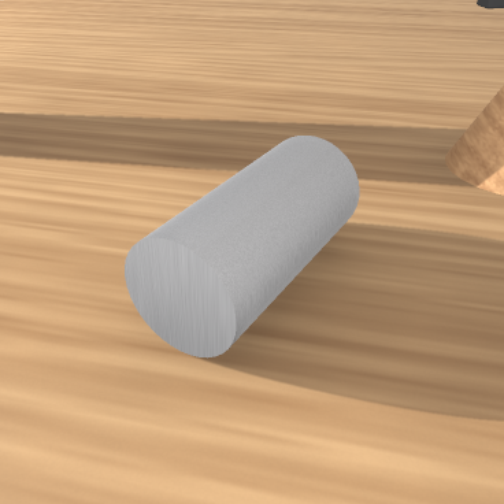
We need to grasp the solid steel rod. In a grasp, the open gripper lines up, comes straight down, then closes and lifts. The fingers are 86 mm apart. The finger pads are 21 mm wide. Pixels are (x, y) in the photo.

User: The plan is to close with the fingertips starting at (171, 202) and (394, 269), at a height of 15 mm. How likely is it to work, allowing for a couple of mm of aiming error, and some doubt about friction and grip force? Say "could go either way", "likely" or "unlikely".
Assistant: likely
